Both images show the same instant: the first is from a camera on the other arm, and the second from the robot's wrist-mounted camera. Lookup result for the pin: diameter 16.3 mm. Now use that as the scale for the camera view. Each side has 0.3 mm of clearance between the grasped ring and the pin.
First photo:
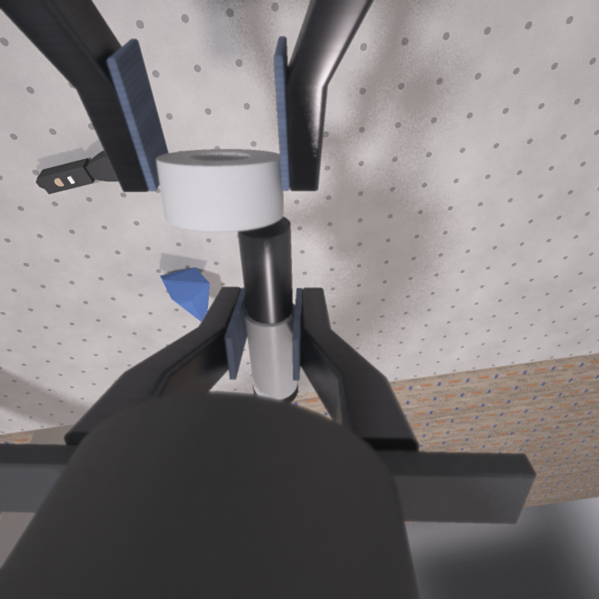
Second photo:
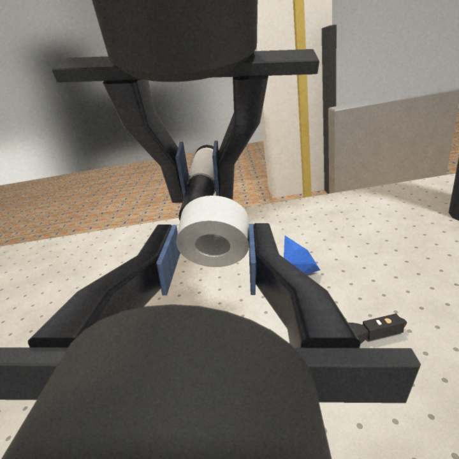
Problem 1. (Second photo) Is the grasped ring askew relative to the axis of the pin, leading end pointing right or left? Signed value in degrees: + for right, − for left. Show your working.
Leading end at (215, 220)
10 mm back along its center line: (213, 235)
If it were straight, that would be at (213, 232)
The difference has a component of 0.7 px right
At about 2.05 px/mm, that's 0.7 / 2.05 = 0.3 mm
Its tail end leans asin(0.3 / 10) = 2° that way, so its leading end points left
=> -2

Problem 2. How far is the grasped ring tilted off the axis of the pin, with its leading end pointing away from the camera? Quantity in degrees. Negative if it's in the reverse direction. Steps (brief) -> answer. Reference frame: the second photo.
Leading end at (215, 220)
10 mm back along its center line: (213, 235)
If it were straight, that would be at (213, 232)
The difference has a component of 3.0 px away from the camera
At about 1.62 px/mm, that's 3.0 / 1.62 = 1.9 mm
Its tail end leans asin(1.9 / 10) = 11° that way, so its leading end points towards the camera
=> -11

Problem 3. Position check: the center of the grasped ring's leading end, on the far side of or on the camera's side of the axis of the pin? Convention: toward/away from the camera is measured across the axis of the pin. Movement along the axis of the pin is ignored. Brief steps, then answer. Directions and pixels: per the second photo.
The second photo: leading end at (215, 220), pin at (194, 217)
The first photo: leading end at (225, 214), pin at (263, 225)
Let g be the gap along the axis, d the offset away from the second photo's camera, and s the offset to the right in the second photo
s ≈ 10.9 mm
In the second photo it looks -0.7 mm out along the axis: 0.58 g + 0.81 d - 0.05 s = -0.7
In the first photo it looks 3.6 mm out along the axis: 0.89 g + 0.42 d + 0.16 s = 3.6
Solving: g = 3.3 mm, d = -2.5 mm
=> Camera's side

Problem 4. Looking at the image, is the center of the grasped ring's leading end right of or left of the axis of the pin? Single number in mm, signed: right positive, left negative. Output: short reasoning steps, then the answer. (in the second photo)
Leading end at (215, 220), pin at (194, 217)
Gap along the axis ≈ 3.3 mm
Pushed straight on, it lands at (215, 217)
Its miss has a component of 21.0 px right
Scale that way ≈ 1.93 px/mm
Offset = 21.0 / 1.93 = 10.9 mm
=> 10.9
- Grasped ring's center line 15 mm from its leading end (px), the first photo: (221, 162)
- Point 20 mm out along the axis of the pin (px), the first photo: (259, 158)
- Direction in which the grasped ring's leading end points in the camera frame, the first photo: [-0.01, 0.89, 0.46]
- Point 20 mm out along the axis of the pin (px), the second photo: (188, 241)
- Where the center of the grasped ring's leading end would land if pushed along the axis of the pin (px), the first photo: (227, 225)

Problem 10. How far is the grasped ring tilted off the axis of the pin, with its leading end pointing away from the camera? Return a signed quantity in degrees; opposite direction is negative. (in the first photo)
-10
